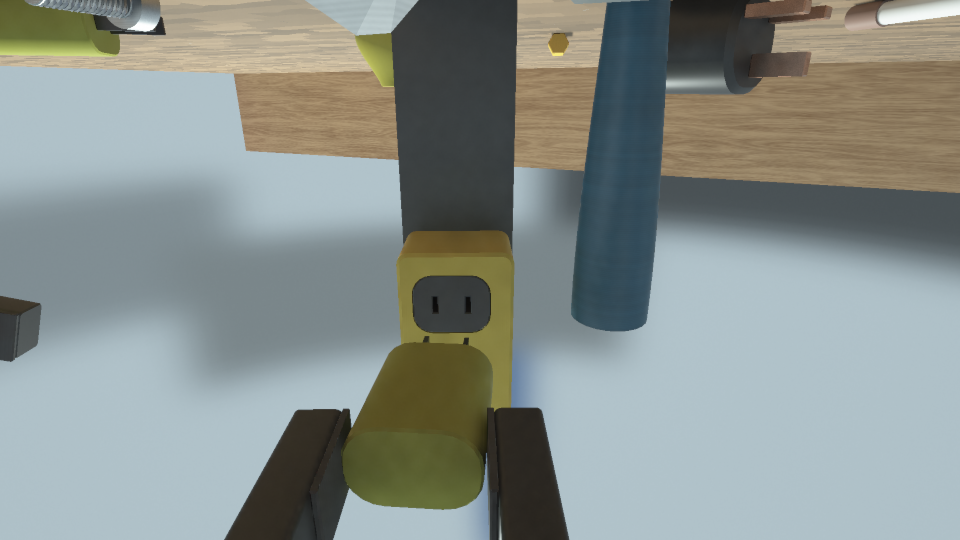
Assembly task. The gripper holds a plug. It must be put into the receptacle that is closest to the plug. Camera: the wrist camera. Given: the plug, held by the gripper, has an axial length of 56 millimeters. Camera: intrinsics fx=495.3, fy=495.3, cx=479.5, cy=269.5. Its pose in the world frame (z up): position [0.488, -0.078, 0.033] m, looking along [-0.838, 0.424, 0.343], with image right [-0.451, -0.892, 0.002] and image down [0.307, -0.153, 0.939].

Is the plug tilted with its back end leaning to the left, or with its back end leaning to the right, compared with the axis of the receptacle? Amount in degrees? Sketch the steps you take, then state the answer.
Tip at (447, 345)
50 mm back along its center line: (416, 452)
If it were straight, that would be at (436, 452)
The difference has a component of 19.1 px to the left
At about 4.44 px/mm, that's 19.1 / 4.44 = 4.3 mm
Its back end leans asin(4.3 / 50) = 5° that way, so its tip points to the right
Answer: 5 degrees left

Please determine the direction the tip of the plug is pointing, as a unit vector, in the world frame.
[-0.92, 0.38, 0.00]

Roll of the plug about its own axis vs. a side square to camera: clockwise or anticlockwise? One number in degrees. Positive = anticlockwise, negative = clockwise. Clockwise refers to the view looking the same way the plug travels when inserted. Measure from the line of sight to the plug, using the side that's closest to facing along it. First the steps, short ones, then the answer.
Across its tip, its midline runs from (425, 344) to (469, 345)
Square to the camera, that would run from (425, 339) to (468, 351)
So it's rolled about 15° anticlockwise
Answer: +15

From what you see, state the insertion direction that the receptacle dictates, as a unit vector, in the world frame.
[-0.89, 0.46, 0.00]

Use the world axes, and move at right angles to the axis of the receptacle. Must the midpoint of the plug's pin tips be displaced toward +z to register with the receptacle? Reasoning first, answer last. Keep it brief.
Move to the right ≈ 0.1 mm, along [-0.46, -0.88, 0.12]
Move away from the viewer ≈ 0.8 mm, along [0.05, 0.10, 0.99]
z: 0.1 × 0.12 + 0.8 × 0.99 = 0.8 mm
Answer: Yes

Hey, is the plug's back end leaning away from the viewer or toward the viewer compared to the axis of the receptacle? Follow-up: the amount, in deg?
1 degree away
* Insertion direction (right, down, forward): [-0.01, -0.34, 0.94]
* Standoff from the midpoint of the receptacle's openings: 33.3 mm
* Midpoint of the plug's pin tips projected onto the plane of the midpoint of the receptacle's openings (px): (451, 302)
